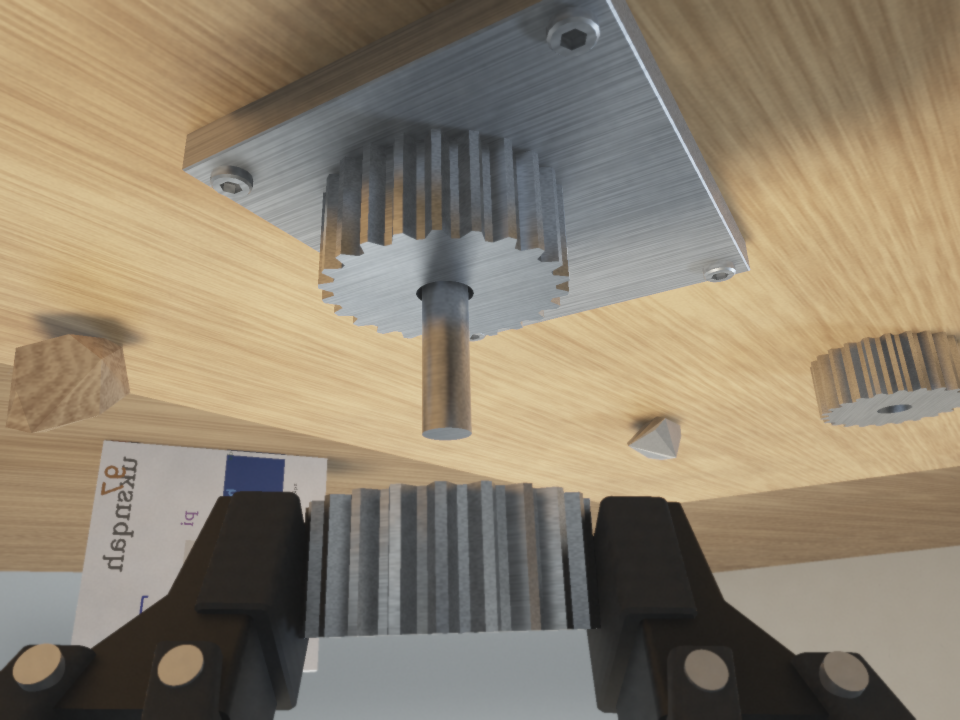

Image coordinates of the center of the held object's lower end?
(449, 508)
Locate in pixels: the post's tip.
(446, 434)
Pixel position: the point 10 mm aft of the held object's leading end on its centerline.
(450, 578)
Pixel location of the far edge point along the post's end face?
(447, 440)
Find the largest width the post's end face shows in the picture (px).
50
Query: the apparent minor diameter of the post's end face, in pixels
13
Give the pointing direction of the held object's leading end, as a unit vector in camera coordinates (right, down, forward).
[-0.03, -0.93, 0.36]
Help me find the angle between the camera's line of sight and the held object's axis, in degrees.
81
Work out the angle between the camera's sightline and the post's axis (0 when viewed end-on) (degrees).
75
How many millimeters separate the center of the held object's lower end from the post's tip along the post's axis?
11.5 mm
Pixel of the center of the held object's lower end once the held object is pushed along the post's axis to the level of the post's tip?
(448, 433)
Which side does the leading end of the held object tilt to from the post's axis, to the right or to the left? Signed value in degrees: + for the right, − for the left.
0
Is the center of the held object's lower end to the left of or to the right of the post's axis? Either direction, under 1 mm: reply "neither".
neither
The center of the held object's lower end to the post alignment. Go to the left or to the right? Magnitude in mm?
0.2 mm left
